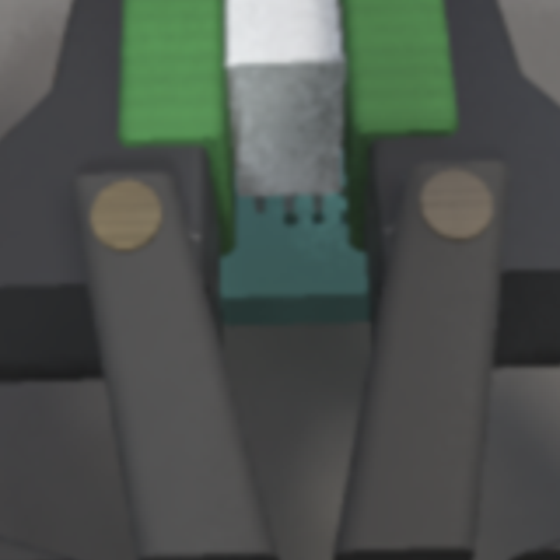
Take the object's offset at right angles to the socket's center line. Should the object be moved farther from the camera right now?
Yes
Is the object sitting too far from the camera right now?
No
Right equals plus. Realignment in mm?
2.6 mm
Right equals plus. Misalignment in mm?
-2.6 mm
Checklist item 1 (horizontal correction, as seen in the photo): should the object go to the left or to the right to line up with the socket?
Right
